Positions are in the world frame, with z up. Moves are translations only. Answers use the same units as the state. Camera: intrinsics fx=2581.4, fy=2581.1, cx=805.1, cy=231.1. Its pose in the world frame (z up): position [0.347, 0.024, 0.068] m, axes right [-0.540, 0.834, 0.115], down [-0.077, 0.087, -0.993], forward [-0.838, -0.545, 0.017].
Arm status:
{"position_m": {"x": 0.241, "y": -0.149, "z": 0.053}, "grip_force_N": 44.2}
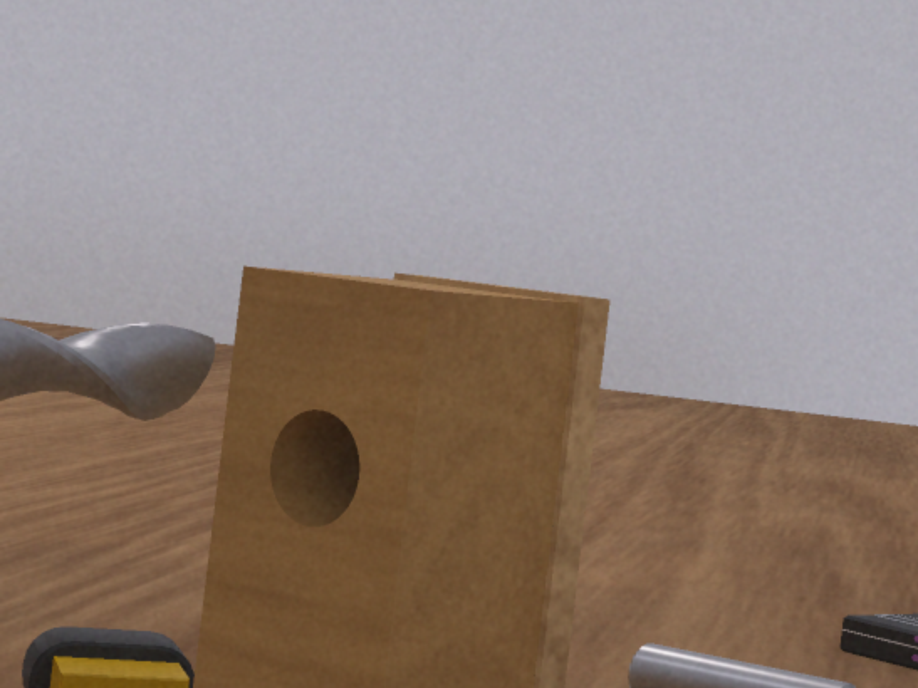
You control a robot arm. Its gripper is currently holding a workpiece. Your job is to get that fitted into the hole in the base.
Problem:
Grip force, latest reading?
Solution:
44.2 N
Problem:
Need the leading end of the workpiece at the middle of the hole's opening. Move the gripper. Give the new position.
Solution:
{"x": 0.238, "y": -0.135, "z": 0.046}
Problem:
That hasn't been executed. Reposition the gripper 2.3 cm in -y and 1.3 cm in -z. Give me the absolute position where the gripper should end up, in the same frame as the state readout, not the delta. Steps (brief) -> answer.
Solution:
Now at {"x": 0.241, "y": -0.149, "z": 0.053}
Move by {"x": 0.000, "y": -0.023, "z": -0.013}
x: 0.241 + 0.000 = 0.241
y: -0.149 - 0.023 = -0.172
z: 0.053 - 0.013 = 0.040
Answer: {"x": 0.241, "y": -0.172, "z": 0.040}
